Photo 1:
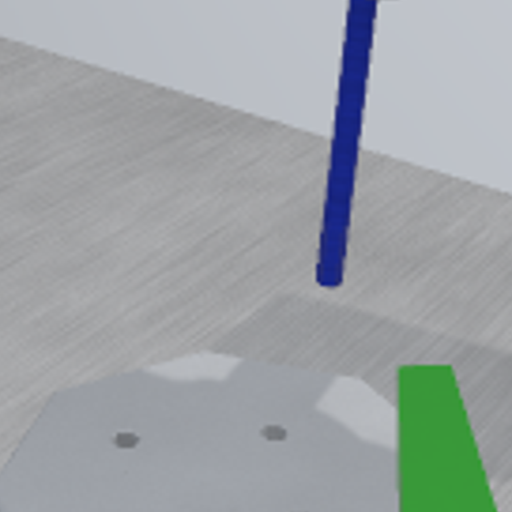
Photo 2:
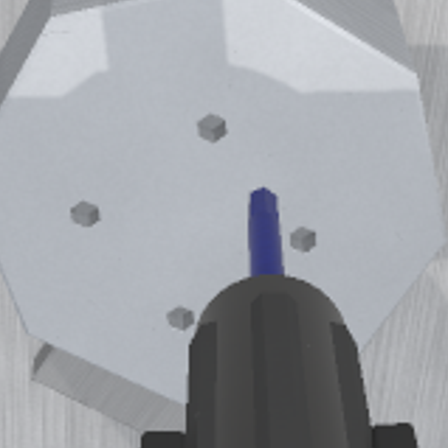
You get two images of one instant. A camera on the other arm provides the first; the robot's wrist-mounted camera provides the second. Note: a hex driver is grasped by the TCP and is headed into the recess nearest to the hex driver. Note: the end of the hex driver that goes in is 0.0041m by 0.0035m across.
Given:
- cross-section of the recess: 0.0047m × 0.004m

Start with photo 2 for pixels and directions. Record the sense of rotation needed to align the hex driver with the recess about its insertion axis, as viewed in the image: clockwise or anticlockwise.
anticlockwise
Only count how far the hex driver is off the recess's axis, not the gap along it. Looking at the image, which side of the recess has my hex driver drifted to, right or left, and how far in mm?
Right, 6.1 mm
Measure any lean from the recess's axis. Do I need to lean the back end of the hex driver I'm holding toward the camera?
No.
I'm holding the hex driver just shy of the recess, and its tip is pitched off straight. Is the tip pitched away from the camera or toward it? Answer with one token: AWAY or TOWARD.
AWAY
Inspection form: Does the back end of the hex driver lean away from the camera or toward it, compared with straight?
The back end leans 9° toward the camera.
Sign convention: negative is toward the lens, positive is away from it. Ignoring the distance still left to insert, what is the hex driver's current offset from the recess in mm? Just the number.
-2.5
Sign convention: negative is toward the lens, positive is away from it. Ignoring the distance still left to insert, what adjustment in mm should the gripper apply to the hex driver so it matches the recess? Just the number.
2.5
